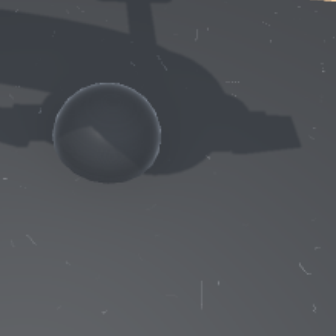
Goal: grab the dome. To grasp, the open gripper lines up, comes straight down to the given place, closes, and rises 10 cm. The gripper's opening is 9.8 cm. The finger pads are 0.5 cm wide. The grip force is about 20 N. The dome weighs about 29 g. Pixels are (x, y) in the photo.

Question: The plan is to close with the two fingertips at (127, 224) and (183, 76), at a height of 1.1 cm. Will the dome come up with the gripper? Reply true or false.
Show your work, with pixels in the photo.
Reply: Way in: clear.
The fingers overlap it by 0.4 cm from their tips.
They meet a corner or a slope.
That's too steep for friction to hold.
Answer: false
